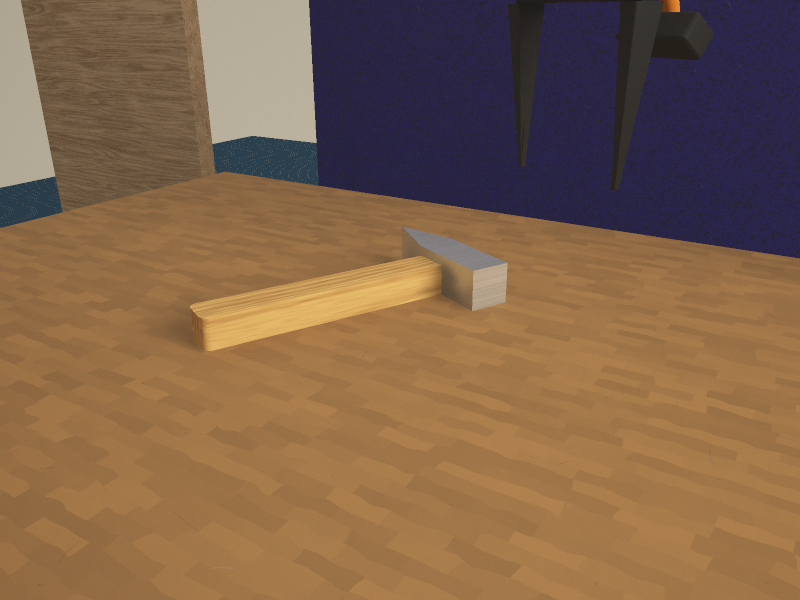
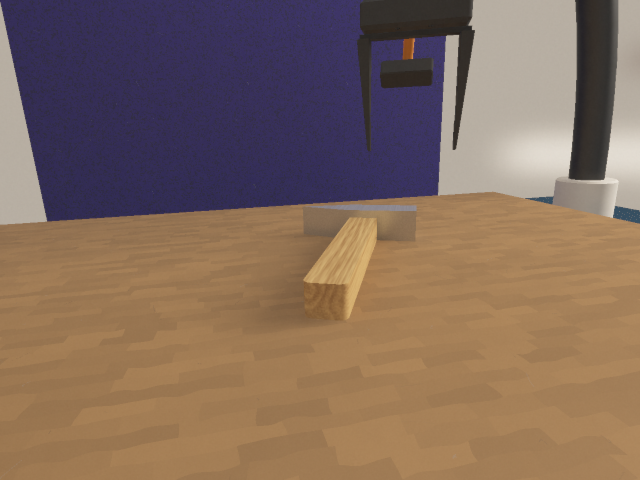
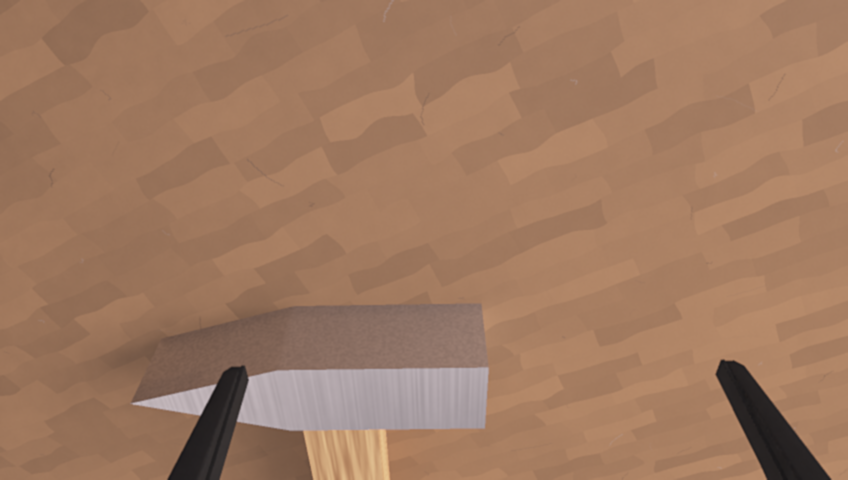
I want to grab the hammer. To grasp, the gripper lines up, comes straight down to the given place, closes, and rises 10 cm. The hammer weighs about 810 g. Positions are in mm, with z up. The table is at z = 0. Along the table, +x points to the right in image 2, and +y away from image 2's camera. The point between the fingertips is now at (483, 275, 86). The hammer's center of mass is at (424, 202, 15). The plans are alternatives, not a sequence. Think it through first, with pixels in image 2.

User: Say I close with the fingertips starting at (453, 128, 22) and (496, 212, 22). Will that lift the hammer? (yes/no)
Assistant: Open fingertips: (410, 235) and (433, 214)
Their height above the table: 22 mm
Way in: clear.
Between the pads: nothing. They close 8 mm to the side of it.
Answer: no

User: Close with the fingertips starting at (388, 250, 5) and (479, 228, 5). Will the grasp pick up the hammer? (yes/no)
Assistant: Open fingertips: (332, 224) and (414, 226)
Their height above the table: 5 mm
Way in: clear.
Between the pads: nothing. They close 10 mm to the side of it.
Answer: no
